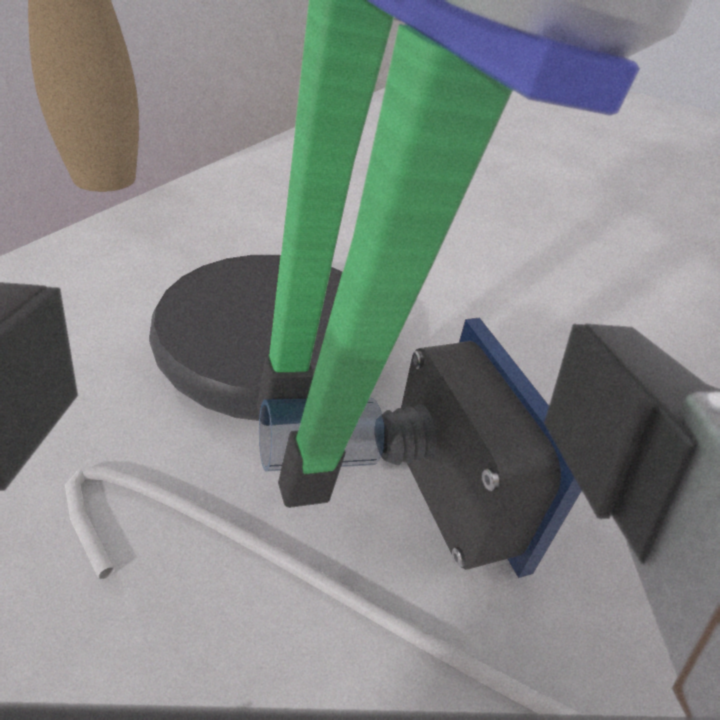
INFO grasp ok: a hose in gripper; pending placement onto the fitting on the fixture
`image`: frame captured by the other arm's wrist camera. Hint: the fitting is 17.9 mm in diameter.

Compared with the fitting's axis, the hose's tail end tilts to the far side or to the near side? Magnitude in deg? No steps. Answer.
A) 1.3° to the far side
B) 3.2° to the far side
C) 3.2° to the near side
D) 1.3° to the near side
C
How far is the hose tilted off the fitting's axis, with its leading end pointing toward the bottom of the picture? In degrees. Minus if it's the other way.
+7.4
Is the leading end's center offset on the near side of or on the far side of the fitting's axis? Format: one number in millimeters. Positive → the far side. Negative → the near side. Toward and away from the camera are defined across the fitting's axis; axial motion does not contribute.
-1
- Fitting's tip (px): (382, 439)
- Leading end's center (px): (372, 431)
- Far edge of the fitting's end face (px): (375, 440)
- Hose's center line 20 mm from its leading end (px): (310, 433)
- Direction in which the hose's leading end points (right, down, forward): [0.94, 0.01, 0.34]
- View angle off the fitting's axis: 71.1°
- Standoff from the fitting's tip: 3 mm
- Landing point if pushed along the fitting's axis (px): (381, 429)
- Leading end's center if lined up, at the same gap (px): (373, 441)
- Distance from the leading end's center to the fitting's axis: 3 mm
